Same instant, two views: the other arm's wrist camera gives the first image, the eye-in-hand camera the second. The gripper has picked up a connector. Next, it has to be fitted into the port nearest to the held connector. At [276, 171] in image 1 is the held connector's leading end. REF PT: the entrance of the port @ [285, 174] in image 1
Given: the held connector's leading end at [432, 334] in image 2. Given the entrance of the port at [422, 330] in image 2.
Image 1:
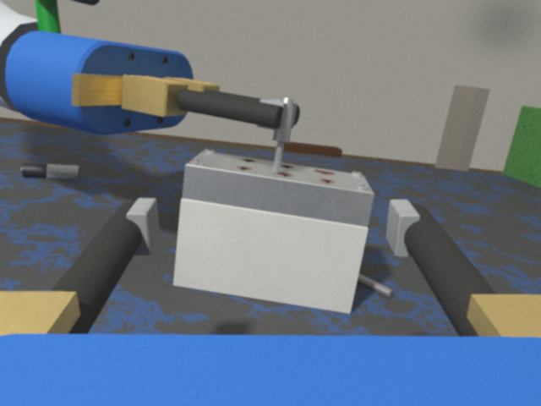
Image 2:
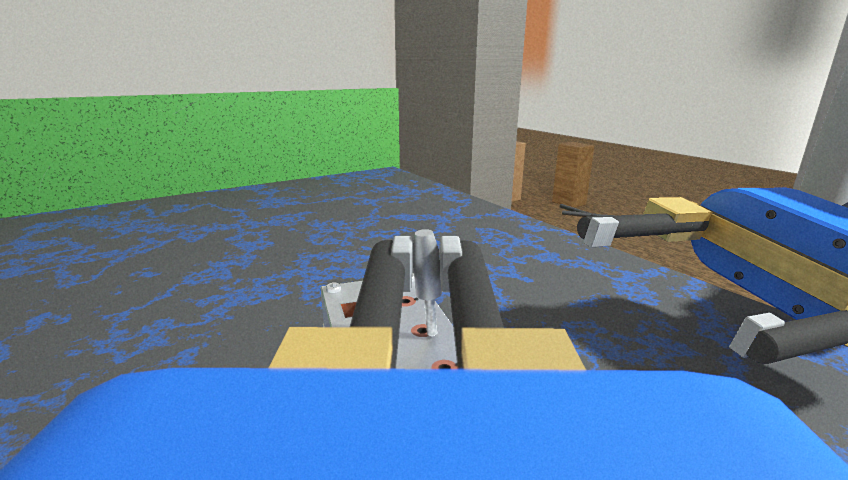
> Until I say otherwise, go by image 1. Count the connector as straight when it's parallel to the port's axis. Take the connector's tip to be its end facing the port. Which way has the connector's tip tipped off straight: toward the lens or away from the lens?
Toward the lens, by 4.9°.

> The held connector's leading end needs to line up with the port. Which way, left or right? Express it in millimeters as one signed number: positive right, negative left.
6

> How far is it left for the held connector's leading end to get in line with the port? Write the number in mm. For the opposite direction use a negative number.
-6

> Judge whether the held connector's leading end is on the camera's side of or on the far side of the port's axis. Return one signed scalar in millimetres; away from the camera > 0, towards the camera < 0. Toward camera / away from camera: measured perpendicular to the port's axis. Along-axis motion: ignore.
-2

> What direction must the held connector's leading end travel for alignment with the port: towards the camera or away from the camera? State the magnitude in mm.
Away, 2 mm

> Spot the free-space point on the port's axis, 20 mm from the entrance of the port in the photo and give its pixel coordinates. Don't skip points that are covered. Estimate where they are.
[290, 141]

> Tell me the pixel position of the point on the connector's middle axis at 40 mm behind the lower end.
[286, 102]

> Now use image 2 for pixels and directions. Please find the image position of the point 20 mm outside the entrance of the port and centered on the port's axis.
[422, 285]

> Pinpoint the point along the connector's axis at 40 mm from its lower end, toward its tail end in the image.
[424, 238]

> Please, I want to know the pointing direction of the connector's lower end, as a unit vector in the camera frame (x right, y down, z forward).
[0.08, 0.92, 0.39]

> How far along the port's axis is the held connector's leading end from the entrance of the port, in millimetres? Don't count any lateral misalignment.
1 mm

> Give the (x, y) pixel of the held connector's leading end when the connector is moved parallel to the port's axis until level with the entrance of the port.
[432, 337]

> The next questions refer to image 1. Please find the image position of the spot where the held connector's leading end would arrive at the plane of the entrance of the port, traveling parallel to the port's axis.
[275, 173]
